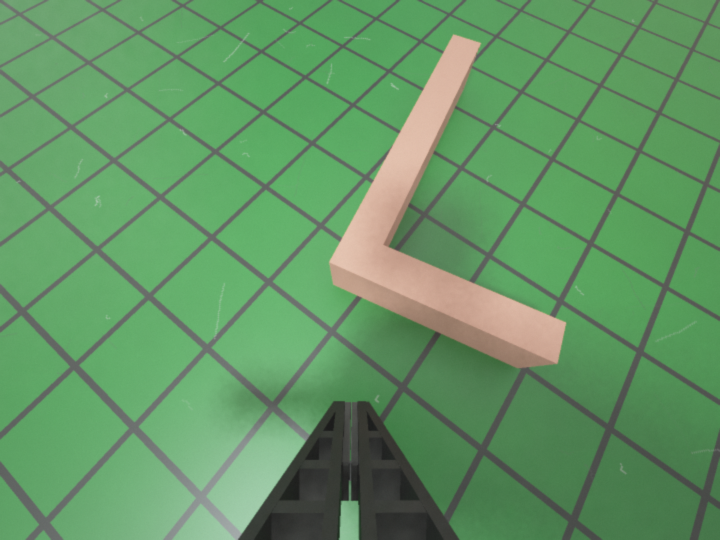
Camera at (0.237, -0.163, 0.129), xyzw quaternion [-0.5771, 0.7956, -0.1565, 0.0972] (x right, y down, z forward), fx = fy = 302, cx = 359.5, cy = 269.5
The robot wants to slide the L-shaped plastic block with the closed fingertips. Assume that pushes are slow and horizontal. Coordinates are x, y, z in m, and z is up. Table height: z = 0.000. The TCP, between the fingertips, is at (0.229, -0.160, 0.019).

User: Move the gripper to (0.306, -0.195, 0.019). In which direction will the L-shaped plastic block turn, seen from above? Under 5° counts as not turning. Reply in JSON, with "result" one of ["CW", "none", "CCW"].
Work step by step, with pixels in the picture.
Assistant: The push goes from (351, 415) to (372, 197).
In the picture, it goes mostly up.
The center of mass is at (424, 197). Projected to the push's height, it's at (427, 188).
The push's line passes left of the center of mass.
Pushing up, left of the center of mass, turns it clockwise.
Answer: {"result": "CW"}
